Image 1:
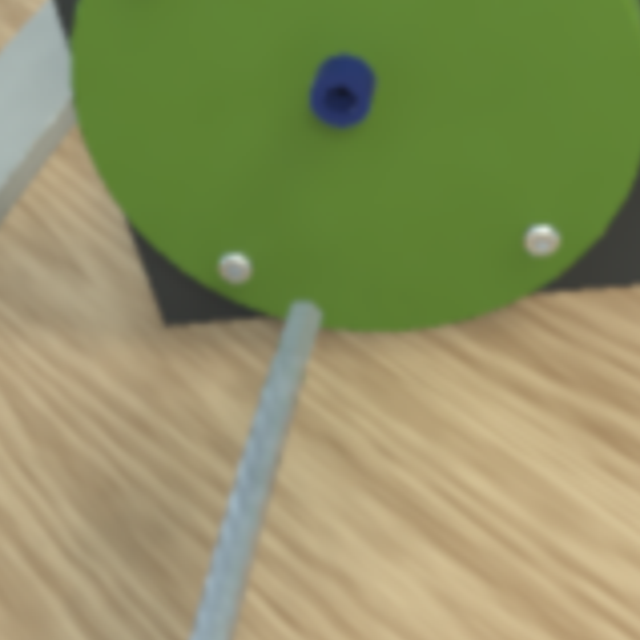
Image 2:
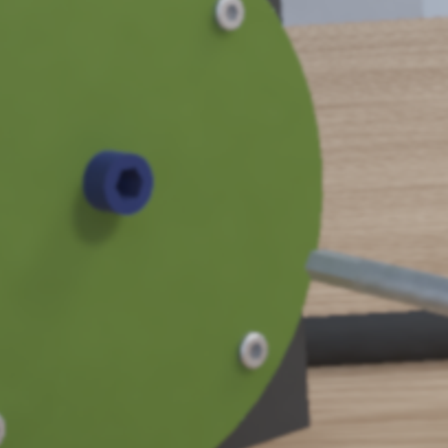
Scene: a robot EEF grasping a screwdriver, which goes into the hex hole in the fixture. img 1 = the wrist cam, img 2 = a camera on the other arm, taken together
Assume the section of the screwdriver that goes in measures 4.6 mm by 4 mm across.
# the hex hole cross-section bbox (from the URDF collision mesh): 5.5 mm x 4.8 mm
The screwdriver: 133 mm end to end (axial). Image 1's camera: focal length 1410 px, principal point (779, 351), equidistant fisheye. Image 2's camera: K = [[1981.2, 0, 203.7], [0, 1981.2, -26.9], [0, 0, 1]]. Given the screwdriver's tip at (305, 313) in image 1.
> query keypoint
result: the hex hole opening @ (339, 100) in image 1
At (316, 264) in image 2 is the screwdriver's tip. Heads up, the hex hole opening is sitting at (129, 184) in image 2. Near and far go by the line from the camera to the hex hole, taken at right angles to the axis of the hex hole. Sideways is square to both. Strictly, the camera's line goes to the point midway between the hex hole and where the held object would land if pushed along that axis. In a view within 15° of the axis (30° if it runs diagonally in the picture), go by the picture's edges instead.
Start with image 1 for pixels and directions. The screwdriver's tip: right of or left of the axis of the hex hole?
right
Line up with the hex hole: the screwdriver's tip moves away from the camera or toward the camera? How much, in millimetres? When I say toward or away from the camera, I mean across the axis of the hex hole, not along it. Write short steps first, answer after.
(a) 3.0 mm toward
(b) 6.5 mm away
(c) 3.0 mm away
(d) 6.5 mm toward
Image 1: tip at (305, 313), hex hole at (339, 100)
Image 2: tip at (316, 264), hex hole at (129, 184)
Let g be the gap along the axis, d the offset away from image 1's camera, and s the offset to the right in image 1
s ≈ 3.1 mm
In image 1 it looks 27.2 mm out along the axis: 0.54 g + 0.84 d - 0.01 s = 27.2
In image 2 it looks 26.7 mm out along the axis: 0.62 g - 0.11 d + 0.77 s = 26.7
Solving: g = 40.4 mm, d = 6.5 mm
=> d
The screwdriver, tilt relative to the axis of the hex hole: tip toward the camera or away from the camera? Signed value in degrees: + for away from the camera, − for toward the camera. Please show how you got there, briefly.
If it were straight, the screwdriver would be seen about 41° from end-on
It's seen about 44° from end-on
Its back end leans 44 - 41 = 3° away from the camera, so its tip points toward the camera
=> -3
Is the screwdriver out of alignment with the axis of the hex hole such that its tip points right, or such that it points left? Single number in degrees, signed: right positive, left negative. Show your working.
Tip at (305, 313)
30 mm back along its center line: (253, 488)
If it were straight, that would be at (267, 484)
The difference has a component of 12.9 px left
At about 8.77 px/mm, that's 12.9 / 8.77 = 1.5 mm
Its back end leans asin(1.5 / 30) = 3° that way, so its tip points right
=> +3
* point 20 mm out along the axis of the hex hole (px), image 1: (317, 176)
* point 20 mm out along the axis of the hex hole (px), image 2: (215, 197)
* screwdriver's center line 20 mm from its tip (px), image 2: (417, 289)
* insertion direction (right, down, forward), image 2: [-0.65, -0.01, 0.76]
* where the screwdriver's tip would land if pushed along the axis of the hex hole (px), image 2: (133, 231)
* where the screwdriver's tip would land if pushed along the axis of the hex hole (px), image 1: (349, 141)
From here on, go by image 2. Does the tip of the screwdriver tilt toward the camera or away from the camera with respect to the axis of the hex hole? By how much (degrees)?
away, 3°
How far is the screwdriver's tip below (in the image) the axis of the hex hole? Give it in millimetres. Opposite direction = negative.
+6.9
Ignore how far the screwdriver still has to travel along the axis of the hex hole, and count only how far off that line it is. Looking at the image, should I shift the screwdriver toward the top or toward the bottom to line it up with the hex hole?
Shift it toward the top of the image.
